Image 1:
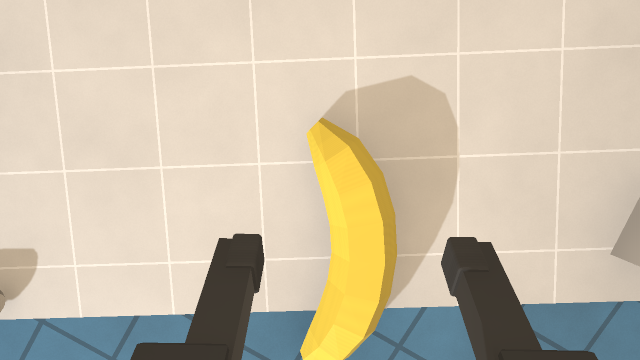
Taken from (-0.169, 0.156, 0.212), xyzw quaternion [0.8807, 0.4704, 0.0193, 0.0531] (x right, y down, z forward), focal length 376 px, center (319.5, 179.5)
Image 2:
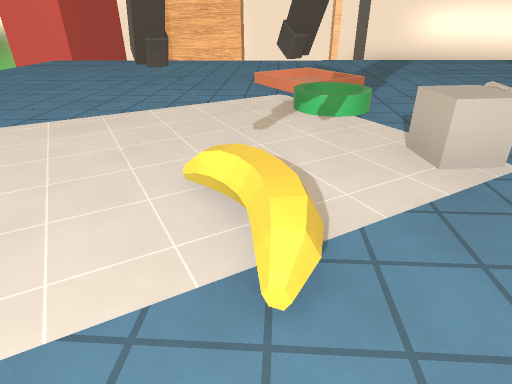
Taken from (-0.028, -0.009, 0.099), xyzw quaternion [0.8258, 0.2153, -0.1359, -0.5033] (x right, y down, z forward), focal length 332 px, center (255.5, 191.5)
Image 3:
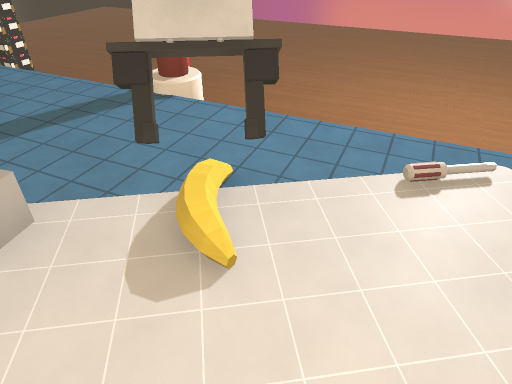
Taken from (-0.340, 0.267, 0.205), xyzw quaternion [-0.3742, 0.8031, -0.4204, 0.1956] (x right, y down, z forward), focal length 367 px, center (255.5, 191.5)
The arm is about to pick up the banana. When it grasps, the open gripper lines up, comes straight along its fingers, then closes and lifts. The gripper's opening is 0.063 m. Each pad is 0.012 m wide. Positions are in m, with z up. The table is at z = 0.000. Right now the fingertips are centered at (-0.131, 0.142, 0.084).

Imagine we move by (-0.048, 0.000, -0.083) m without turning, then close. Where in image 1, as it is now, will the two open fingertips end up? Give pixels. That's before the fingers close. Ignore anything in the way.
(238, 135) and (351, 137)

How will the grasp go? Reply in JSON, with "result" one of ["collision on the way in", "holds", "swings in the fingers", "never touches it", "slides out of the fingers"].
{"result": "collision on the way in"}
